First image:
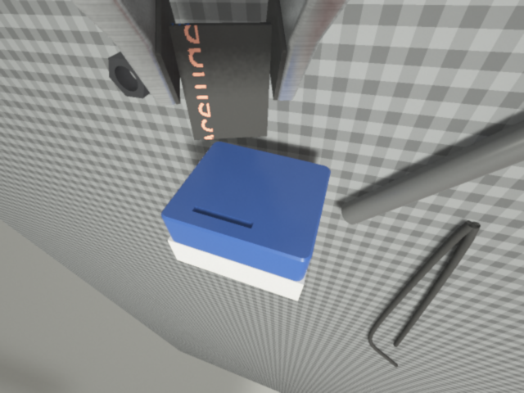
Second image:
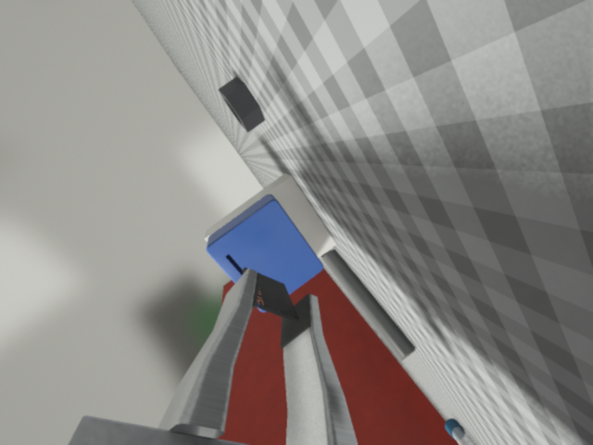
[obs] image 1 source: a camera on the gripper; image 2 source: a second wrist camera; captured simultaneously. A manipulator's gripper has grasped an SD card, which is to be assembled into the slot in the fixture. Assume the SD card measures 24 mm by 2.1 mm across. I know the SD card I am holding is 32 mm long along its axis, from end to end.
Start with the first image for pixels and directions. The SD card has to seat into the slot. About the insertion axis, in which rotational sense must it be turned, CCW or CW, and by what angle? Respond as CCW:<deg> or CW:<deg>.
CW:25
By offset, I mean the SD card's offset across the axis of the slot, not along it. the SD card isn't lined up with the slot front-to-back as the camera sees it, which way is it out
back, away from the camera
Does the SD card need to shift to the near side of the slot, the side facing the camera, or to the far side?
near
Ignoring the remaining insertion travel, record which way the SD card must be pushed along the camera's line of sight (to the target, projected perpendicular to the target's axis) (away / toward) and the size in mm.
Toward, 12.0 mm
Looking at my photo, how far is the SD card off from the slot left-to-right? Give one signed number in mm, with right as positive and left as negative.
+6.5 mm
